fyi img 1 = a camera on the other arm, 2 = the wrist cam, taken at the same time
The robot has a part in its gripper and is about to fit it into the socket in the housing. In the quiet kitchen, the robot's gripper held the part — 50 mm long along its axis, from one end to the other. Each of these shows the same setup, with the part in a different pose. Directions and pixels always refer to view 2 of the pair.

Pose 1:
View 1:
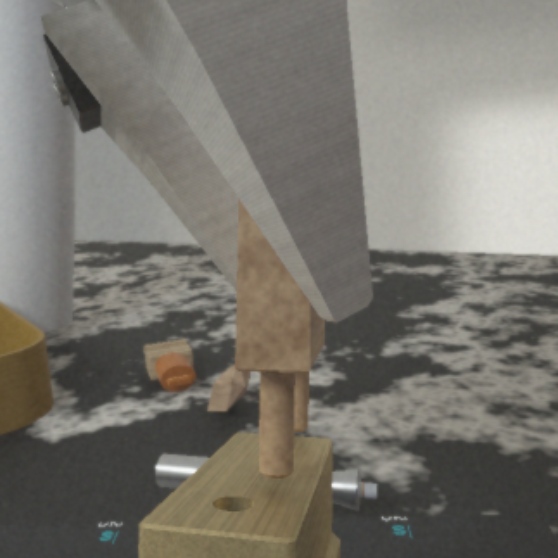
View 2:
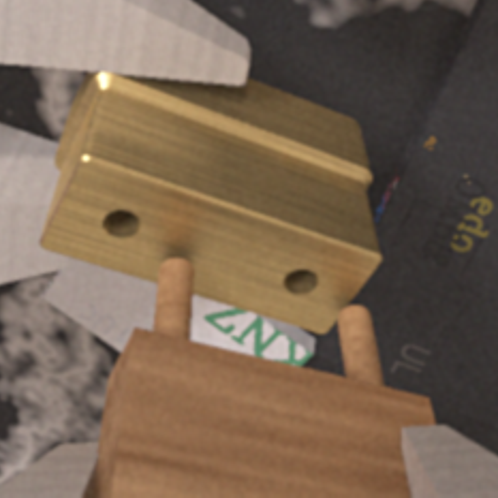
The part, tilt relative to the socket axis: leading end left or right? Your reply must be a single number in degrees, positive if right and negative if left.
0
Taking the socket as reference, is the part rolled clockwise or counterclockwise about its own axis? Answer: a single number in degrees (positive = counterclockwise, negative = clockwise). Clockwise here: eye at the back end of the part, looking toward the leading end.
3
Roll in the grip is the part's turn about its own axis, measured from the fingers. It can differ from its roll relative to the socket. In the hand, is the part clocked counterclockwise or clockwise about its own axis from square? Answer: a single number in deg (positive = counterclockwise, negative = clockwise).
-23
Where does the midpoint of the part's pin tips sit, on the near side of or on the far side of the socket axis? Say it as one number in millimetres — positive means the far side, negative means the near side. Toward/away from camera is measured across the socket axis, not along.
7

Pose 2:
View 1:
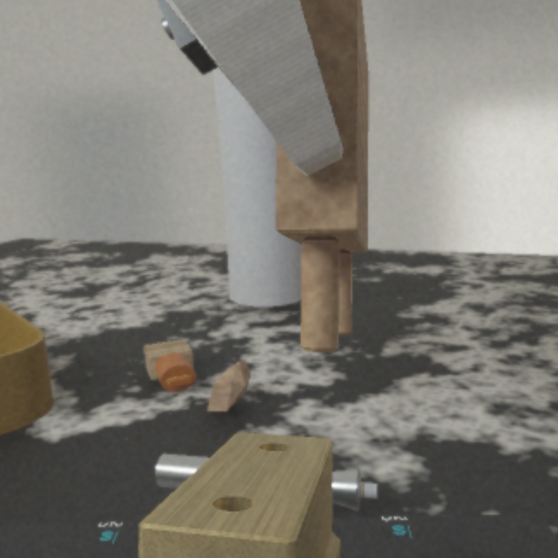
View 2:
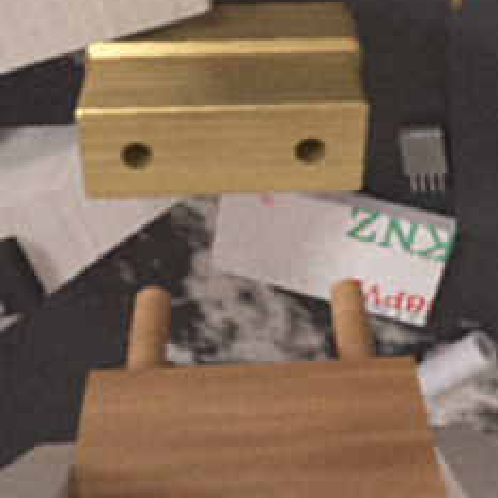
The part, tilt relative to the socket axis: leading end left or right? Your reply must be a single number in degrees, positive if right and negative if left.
0
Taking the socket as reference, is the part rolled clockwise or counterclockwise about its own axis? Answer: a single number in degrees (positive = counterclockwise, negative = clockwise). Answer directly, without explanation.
0
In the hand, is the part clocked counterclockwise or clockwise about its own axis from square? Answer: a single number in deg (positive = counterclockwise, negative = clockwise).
0
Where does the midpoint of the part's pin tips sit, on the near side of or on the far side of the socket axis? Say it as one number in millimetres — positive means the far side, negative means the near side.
10

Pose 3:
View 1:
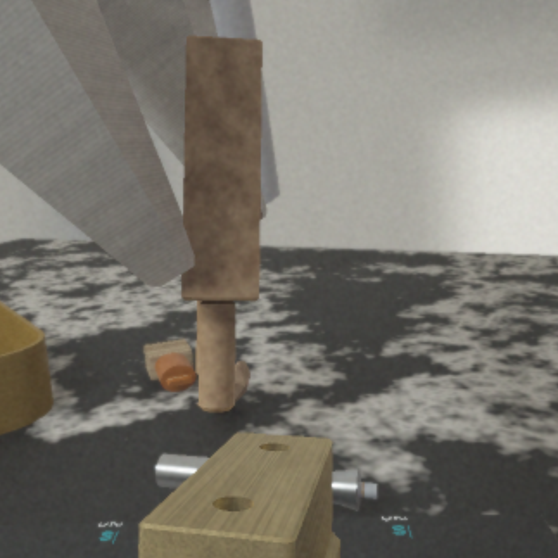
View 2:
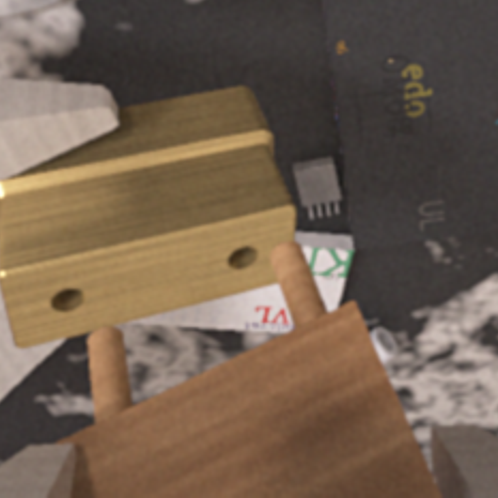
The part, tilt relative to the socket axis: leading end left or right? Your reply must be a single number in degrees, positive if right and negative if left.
1
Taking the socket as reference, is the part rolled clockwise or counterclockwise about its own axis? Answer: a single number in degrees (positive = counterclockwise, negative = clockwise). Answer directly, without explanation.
19
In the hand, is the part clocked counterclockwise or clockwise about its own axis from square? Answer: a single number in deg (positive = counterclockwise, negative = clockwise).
18
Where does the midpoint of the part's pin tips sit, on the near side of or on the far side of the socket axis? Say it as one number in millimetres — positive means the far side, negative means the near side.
-8

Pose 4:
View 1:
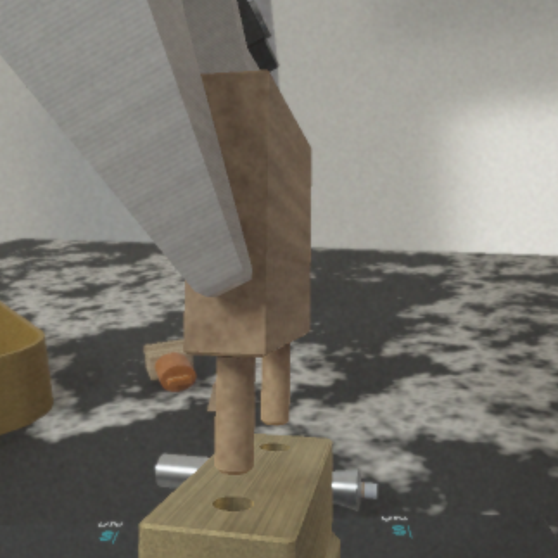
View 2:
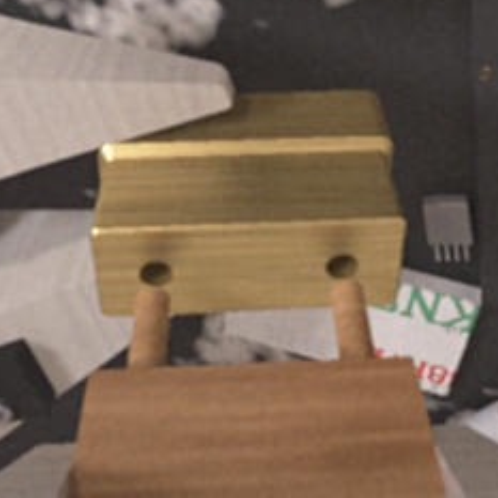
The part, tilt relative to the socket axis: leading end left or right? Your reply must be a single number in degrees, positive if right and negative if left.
0
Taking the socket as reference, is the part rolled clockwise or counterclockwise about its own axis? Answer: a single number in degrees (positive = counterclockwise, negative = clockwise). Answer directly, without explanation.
0
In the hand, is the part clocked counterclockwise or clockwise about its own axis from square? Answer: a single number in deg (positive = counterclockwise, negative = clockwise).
0
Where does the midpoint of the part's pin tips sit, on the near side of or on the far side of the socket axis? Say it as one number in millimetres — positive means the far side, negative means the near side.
0

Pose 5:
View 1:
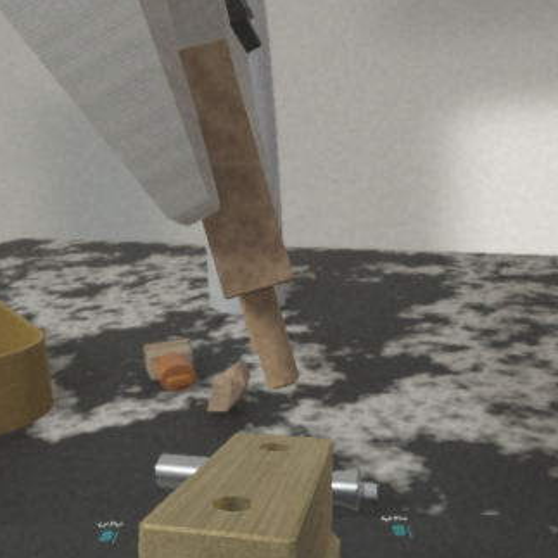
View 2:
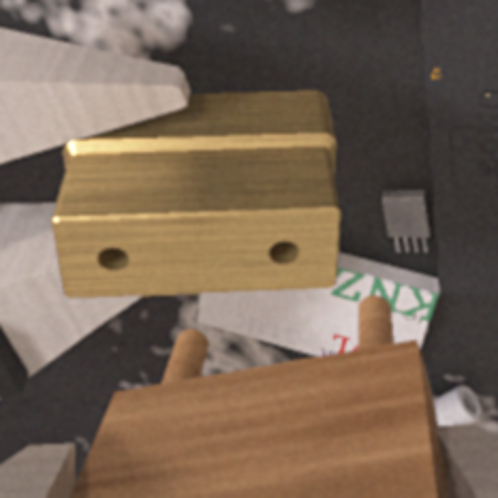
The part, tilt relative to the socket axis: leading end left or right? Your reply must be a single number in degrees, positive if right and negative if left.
9
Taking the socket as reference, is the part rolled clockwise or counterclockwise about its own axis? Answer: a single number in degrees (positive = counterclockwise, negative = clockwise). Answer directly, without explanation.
16
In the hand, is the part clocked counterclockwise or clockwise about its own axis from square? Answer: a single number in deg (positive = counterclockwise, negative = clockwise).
15
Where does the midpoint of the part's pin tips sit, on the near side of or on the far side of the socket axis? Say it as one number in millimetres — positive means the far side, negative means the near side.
0

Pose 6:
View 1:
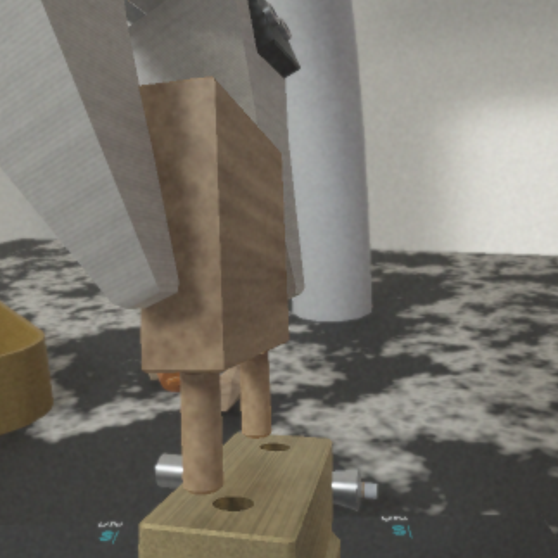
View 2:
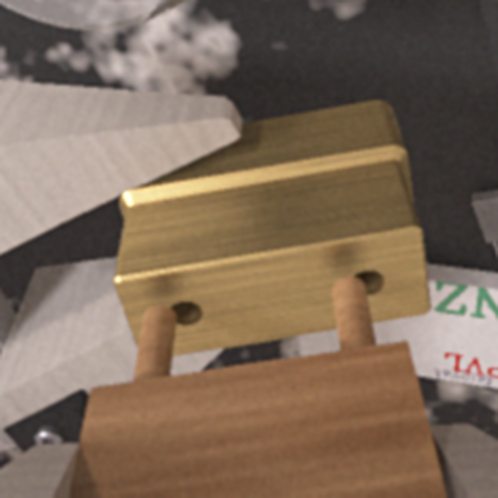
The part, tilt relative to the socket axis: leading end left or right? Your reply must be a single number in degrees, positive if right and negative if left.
1
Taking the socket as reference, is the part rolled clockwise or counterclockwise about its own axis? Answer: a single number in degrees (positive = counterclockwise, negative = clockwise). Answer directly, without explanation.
-1
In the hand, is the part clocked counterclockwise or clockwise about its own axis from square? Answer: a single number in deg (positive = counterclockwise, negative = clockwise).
9
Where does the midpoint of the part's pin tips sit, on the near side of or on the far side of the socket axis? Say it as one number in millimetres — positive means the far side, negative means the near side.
-2
